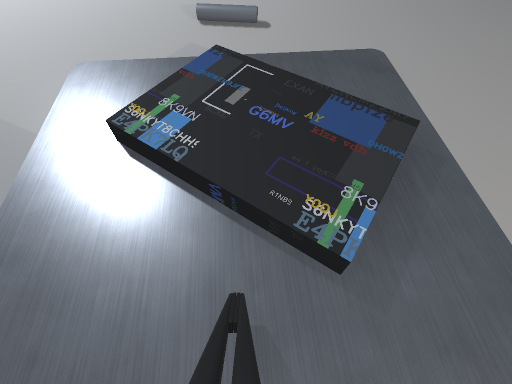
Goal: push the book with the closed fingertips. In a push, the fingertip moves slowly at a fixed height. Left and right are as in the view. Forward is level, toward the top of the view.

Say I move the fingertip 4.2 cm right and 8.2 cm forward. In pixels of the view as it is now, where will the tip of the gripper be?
(298, 181)

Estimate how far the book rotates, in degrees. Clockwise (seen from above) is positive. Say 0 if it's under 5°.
-14

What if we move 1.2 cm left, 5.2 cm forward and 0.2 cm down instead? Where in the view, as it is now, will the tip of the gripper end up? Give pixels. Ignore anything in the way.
(222, 219)

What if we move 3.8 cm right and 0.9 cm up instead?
(306, 292)
